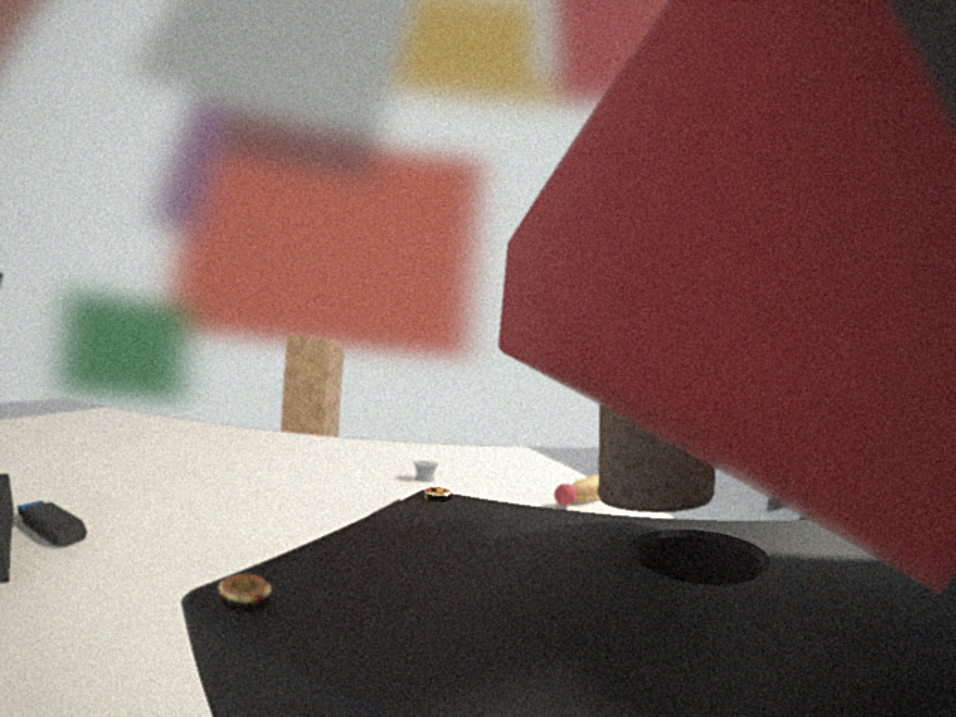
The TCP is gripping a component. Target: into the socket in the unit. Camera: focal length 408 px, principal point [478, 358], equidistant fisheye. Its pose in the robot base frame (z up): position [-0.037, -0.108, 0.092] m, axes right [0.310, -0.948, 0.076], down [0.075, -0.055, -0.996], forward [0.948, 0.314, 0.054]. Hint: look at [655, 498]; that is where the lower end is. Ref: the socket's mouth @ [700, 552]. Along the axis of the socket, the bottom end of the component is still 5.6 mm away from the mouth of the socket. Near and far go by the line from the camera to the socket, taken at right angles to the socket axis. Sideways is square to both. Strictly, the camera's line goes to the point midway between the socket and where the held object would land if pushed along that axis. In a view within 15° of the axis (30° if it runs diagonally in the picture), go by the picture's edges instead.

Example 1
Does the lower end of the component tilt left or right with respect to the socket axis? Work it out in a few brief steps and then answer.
Lower end at [655, 498]
10 mm back along its center line: [657, 436]
If it were straight, that would be at [663, 436]
The difference has a component of 5.9 px left
At about 6.22 px/mm, that's 5.9 / 6.22 = 0.9 mm
Its rear end leans asin(0.9 / 10) = 5° that way, so its lower end points right
Answer: Right

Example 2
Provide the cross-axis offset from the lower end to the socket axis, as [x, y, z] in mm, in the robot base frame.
[-8.2, -6.7, 0.0]

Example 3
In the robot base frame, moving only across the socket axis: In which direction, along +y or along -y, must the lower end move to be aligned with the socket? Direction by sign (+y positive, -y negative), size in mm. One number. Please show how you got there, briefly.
Move right ≈ 8.3 mm, along [-0.21, -0.98, 0.00]
Move to the far side ≈ -6.6 mm, along [0.98, -0.21, 0.00]
y: 8.3 × -0.98 + -6.6 × -0.21 = -6.7 mm
Answer: -6.7

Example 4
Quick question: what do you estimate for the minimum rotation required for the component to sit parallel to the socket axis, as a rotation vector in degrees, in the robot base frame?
[5, -3, 0]

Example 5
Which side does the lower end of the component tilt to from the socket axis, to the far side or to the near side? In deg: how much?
1° to the near side

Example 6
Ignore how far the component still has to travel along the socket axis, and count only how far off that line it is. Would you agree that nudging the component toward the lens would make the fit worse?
No

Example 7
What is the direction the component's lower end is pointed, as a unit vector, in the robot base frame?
[-0.04, -0.09, -1.00]
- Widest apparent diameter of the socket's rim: 129 px
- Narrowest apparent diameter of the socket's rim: 48 px
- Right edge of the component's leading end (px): [711, 499]
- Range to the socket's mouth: 6.3 cm
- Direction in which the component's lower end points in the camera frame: [-0.01, 0.99, -0.12]
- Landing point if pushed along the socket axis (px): [650, 532]
